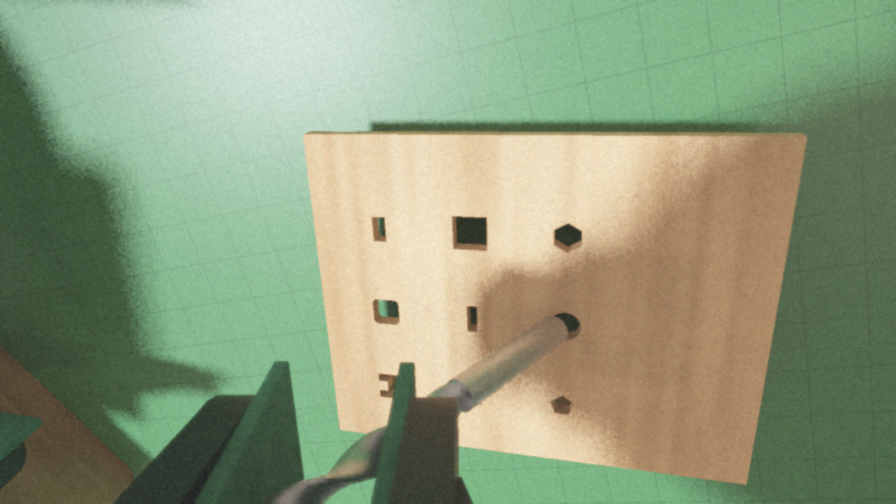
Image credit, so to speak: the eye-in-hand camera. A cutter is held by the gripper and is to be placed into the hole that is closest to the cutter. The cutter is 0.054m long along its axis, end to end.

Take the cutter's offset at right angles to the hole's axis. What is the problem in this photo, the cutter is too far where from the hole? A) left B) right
A
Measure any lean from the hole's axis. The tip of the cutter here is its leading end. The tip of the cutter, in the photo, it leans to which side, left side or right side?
right
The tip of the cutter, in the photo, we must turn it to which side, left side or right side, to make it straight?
left
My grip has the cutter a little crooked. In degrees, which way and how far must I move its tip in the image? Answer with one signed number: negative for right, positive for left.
27°
